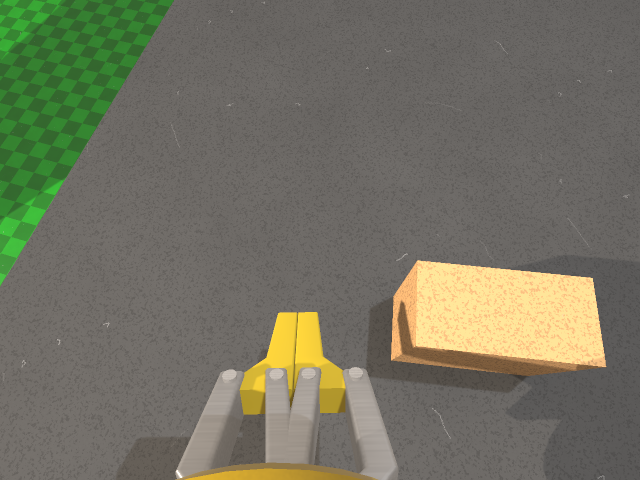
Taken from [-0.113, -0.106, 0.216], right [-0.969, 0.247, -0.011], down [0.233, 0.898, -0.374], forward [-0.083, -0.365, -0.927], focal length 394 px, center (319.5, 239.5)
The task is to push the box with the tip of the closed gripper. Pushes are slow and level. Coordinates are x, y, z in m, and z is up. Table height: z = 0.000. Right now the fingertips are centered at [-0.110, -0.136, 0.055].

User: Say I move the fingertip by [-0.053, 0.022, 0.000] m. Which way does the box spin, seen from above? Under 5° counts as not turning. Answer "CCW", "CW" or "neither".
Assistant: CCW
